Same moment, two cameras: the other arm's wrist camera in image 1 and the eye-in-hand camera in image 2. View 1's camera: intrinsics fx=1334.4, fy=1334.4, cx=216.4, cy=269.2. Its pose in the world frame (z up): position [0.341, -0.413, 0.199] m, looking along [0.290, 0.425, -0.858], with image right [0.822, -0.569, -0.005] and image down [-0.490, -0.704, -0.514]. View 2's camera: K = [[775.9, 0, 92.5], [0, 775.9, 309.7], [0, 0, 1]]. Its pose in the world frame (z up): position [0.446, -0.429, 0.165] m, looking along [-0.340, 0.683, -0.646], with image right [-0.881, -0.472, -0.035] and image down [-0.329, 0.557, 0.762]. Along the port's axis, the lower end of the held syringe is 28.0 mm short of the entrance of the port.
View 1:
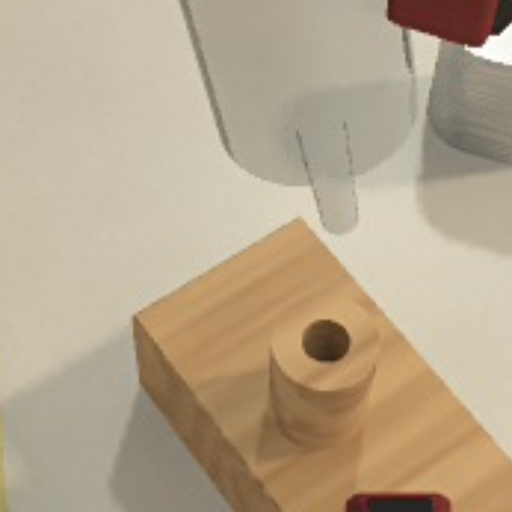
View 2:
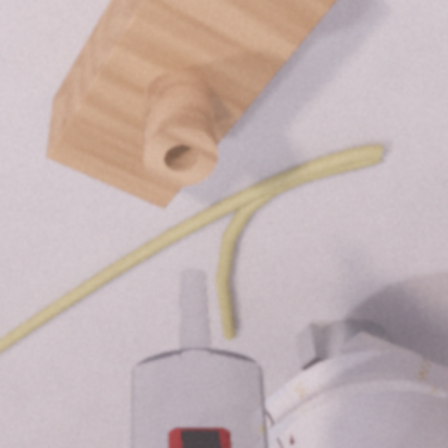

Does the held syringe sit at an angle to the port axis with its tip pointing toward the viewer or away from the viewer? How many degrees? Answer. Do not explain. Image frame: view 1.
4° toward
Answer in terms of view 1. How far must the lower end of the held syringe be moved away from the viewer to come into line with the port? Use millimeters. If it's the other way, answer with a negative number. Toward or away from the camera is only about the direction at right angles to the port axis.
0.8
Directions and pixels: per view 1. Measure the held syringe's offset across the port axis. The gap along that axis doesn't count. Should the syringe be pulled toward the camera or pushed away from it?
pushed
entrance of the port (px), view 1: [325, 341]
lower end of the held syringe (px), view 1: [340, 220]
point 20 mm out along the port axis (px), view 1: [337, 254]
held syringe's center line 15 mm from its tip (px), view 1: [319, 122]
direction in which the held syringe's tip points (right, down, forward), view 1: [0.20, 0.59, 0.79]
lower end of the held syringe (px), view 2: [192, 274]
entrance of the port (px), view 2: [180, 158]
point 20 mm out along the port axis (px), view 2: [185, 237]
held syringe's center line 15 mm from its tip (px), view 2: [195, 363]
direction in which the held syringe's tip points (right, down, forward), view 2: [0.03, -0.89, 0.46]
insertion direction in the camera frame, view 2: [0.03, -0.76, 0.65]
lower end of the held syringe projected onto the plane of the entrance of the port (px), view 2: [185, 158]
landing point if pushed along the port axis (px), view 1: [323, 346]
